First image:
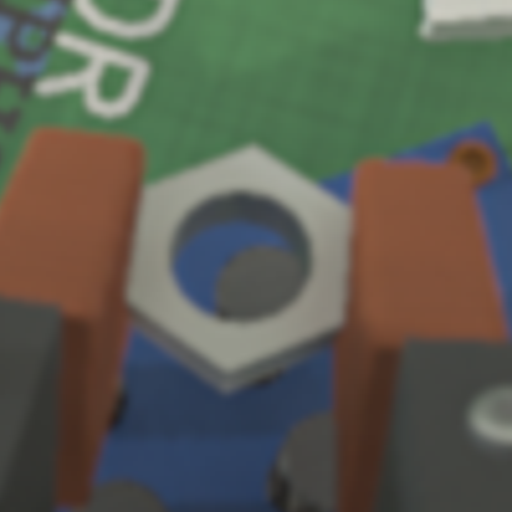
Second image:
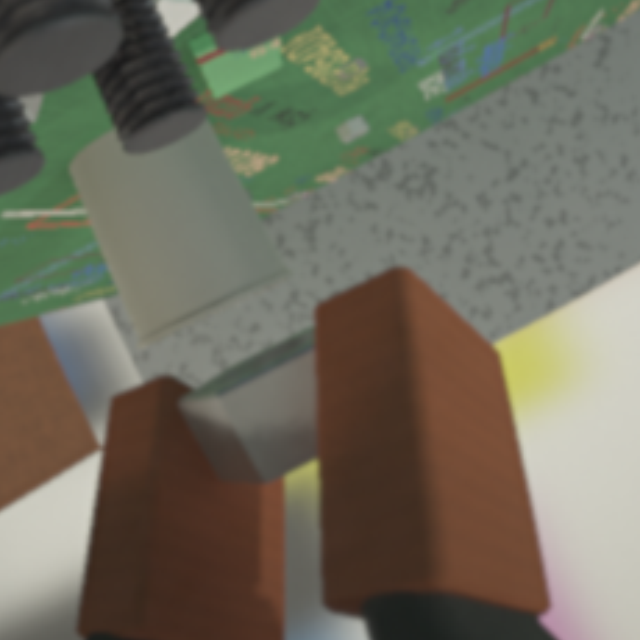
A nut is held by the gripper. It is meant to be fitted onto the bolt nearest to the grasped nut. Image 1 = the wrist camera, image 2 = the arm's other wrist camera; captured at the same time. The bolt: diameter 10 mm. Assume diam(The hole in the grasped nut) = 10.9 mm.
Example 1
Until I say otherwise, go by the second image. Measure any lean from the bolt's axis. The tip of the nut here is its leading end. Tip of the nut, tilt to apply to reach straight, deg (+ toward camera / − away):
-2°
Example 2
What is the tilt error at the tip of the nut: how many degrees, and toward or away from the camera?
2° toward the camera
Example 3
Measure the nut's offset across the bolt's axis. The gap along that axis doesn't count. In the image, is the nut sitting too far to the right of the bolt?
No
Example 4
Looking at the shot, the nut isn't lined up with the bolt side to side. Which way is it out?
Left
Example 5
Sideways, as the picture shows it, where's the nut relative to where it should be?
Too far left
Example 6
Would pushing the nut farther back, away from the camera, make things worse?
No
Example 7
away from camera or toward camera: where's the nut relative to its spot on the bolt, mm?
toward camera, 6.4 mm
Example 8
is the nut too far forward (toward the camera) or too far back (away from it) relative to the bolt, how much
too far forward, 6.4 mm
